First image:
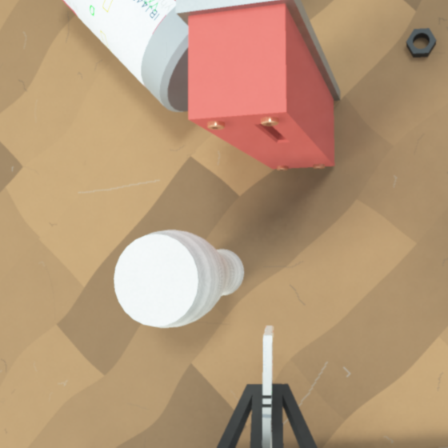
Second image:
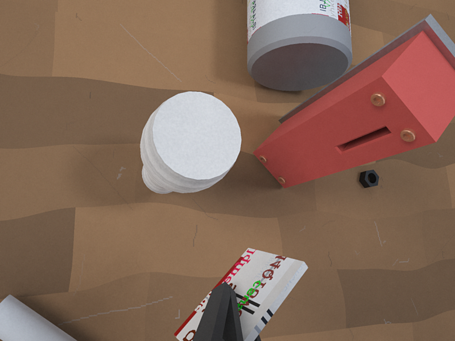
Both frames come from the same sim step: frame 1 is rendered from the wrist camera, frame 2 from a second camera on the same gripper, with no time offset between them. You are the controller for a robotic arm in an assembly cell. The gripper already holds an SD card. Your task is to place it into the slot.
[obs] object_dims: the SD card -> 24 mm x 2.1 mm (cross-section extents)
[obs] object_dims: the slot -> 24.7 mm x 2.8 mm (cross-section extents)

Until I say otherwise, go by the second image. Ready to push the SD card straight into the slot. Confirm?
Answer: No. Tilt the SD card's rear end 2.3° away from the camera, pivoting on its leading end. Turn it 13.1° counterclockwise, as seen from its rear end. Move the SD card 2.1 mm left and 6.2 mm away from the camera. Then push it straight in.
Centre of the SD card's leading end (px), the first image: [268, 330]
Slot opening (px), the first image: [273, 133]
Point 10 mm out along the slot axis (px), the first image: [273, 168]
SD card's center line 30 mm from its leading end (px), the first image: [267, 444]
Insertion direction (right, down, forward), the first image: [-0.01, -1.00, 0.06]
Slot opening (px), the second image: [360, 141]
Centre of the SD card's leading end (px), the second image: [275, 256]
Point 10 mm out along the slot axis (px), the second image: [346, 159]
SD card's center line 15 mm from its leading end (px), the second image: [240, 298]
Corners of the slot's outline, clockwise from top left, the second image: [336, 147], [385, 127], [390, 134], [340, 152]
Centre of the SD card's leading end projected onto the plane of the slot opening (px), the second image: [374, 135]
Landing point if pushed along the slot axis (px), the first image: [266, 129]
